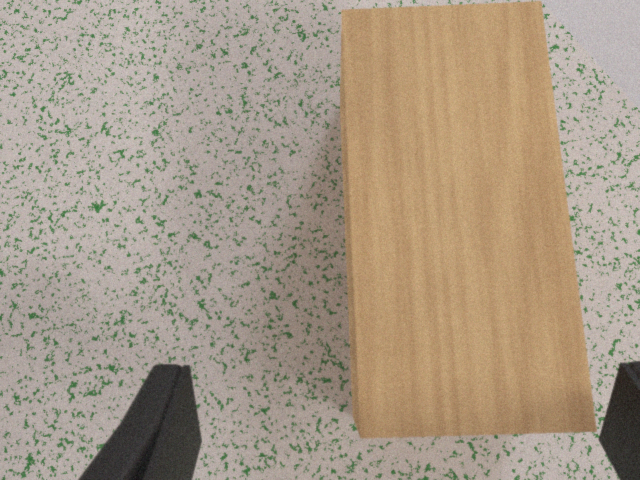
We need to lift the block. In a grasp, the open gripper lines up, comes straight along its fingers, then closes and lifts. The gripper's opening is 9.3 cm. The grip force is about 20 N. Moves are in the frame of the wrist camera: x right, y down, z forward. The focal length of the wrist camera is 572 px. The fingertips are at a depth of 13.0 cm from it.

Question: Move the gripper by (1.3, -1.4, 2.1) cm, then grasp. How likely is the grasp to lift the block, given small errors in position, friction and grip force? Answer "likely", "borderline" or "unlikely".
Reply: likely

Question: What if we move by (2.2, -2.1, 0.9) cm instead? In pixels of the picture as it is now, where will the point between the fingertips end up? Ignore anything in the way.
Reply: (485, 307)
